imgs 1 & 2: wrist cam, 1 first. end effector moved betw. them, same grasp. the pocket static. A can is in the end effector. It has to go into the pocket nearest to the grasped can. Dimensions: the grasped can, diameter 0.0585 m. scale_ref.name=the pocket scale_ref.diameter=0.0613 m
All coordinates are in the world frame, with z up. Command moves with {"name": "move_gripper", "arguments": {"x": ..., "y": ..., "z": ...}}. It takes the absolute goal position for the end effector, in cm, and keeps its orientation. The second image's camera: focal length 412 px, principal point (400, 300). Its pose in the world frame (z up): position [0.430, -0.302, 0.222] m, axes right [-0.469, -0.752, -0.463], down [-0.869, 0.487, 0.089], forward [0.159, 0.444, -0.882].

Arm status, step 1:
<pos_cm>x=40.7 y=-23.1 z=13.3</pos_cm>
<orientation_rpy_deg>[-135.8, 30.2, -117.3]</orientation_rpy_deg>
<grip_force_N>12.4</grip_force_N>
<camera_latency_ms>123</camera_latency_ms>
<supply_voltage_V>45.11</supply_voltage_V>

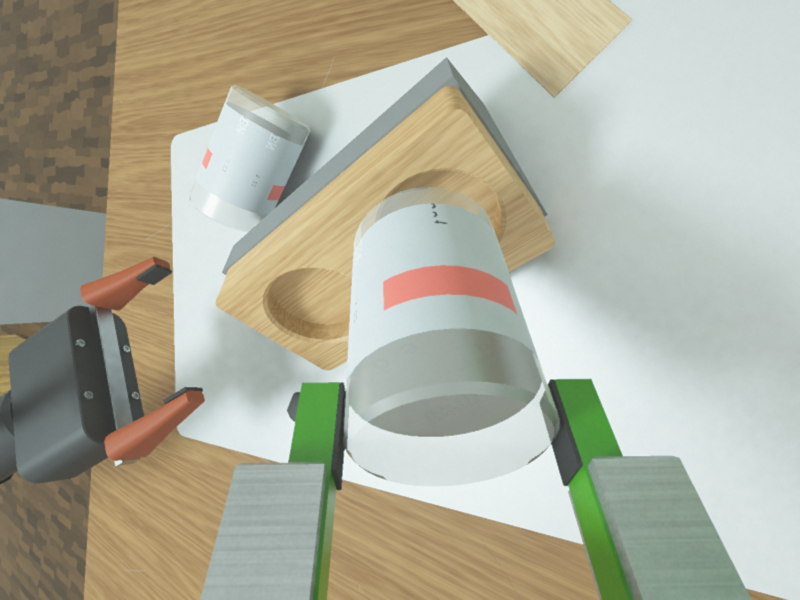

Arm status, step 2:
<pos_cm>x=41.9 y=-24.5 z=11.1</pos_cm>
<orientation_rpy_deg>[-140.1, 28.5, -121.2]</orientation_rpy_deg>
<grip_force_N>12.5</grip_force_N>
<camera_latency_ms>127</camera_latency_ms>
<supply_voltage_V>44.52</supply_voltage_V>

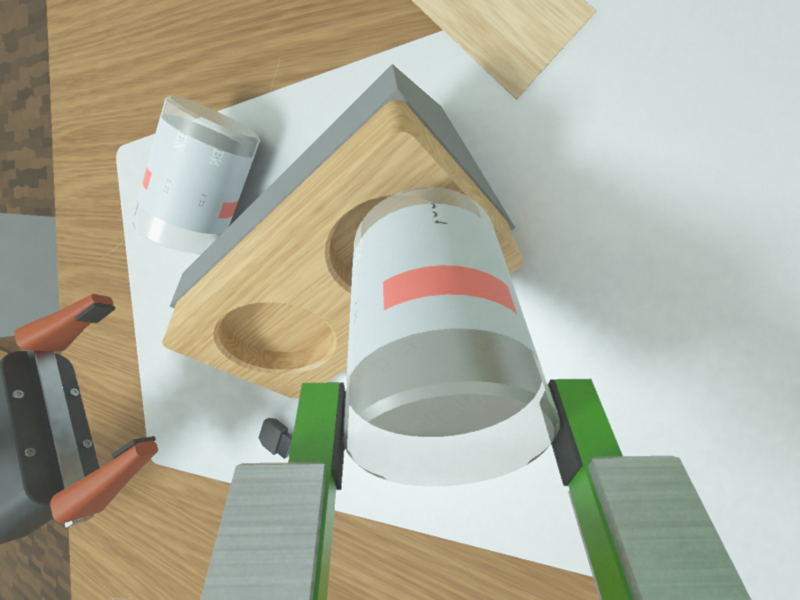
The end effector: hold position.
{"name": "move_gripper", "arguments": {"x": 41.9, "y": -24.5, "z": 11.1}}

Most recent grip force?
12.5 N
